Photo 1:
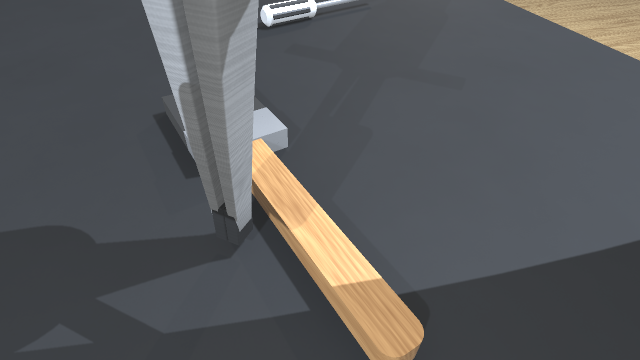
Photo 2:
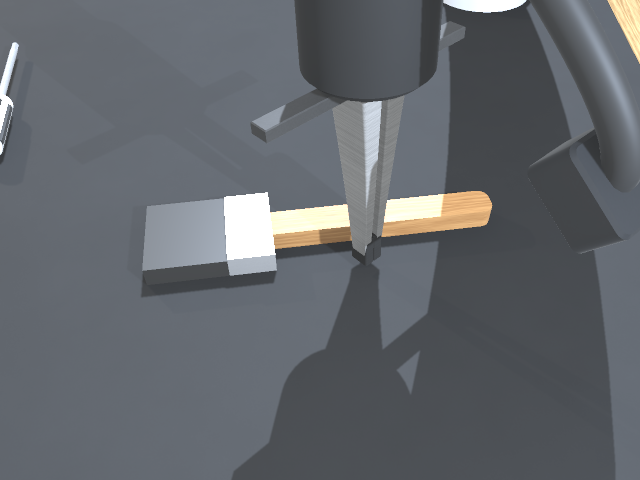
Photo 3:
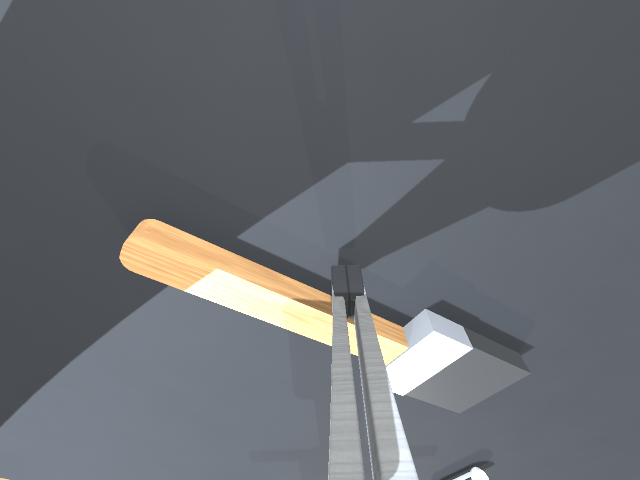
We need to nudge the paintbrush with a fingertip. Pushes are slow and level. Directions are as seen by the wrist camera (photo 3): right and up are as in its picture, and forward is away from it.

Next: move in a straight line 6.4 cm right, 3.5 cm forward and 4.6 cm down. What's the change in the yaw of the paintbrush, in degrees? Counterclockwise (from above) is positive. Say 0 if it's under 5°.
-13

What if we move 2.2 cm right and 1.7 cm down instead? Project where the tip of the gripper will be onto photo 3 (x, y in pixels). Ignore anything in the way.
(399, 314)

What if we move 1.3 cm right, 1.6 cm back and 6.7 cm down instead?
(385, 465)

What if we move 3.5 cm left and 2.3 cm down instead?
(260, 329)

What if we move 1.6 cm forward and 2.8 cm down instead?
(342, 330)
